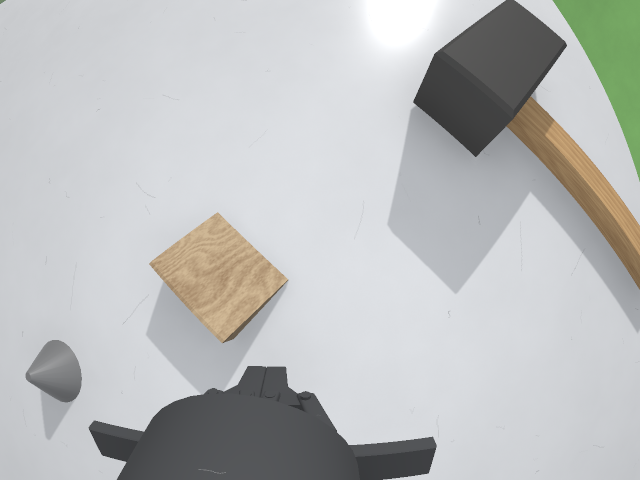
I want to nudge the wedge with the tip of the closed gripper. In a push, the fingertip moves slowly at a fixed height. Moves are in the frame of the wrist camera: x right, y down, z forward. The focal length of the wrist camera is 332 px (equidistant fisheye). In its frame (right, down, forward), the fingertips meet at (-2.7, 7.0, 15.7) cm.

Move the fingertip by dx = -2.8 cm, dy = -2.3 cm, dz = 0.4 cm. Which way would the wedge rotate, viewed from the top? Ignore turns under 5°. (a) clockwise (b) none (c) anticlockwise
a

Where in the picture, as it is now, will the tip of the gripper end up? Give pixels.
(214, 329)

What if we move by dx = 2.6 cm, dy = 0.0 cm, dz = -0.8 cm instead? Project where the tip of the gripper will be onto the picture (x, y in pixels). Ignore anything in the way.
(318, 384)
